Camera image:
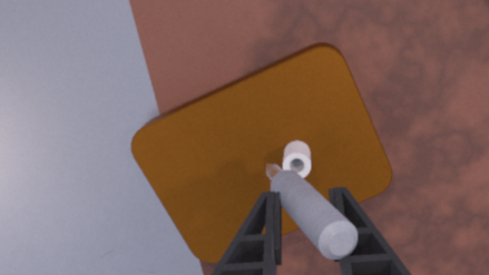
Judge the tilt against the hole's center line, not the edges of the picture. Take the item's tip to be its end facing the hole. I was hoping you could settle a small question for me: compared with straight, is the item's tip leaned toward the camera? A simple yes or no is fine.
No
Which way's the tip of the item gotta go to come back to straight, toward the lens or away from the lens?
Toward
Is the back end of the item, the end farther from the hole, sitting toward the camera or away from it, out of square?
Toward the camera
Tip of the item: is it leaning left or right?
Left.
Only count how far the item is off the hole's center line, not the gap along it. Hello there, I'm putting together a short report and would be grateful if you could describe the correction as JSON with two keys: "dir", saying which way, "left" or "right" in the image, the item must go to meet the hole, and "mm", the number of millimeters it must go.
{"dir": "right", "mm": 10}
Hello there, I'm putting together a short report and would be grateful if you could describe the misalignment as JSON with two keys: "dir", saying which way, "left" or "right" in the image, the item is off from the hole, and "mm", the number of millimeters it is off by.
{"dir": "left", "mm": 10}
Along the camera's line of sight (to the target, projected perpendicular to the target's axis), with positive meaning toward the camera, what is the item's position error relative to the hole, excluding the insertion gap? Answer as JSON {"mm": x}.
{"mm": 1}
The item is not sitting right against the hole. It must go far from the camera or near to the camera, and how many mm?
Far from the camera, by 1 mm.
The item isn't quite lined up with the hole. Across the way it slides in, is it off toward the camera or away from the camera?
toward
